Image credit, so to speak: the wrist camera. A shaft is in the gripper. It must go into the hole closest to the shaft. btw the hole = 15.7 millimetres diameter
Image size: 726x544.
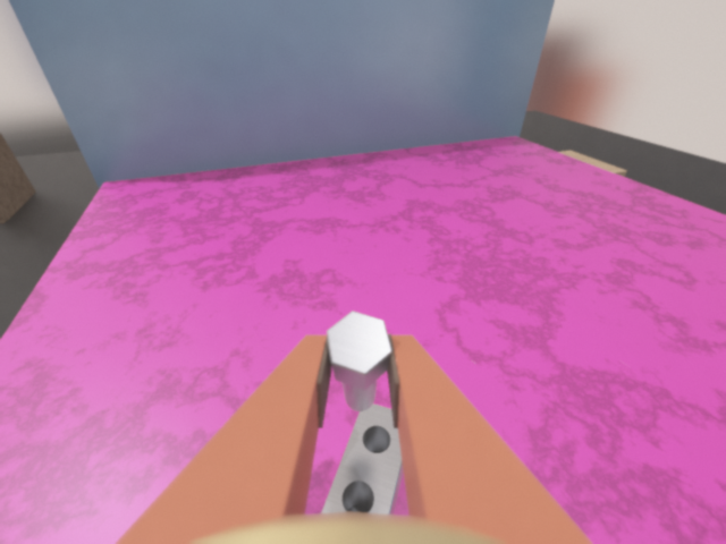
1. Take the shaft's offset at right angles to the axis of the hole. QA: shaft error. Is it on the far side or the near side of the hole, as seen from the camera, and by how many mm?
Far side, 1.4 mm

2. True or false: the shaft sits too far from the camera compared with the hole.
True

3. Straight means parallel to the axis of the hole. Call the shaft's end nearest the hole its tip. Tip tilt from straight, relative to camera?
20.4° away from the camera.

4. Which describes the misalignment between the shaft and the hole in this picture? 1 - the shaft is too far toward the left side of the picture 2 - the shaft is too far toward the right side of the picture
1

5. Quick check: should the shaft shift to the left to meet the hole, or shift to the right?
It should shift to the right.
